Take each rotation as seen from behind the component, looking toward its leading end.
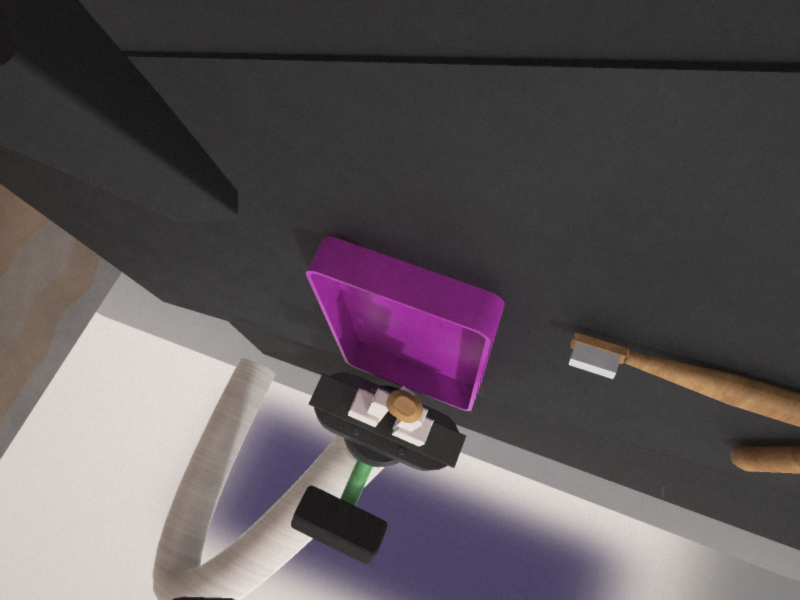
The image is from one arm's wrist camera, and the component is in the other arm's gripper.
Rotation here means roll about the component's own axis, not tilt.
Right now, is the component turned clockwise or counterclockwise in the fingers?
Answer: counterclockwise
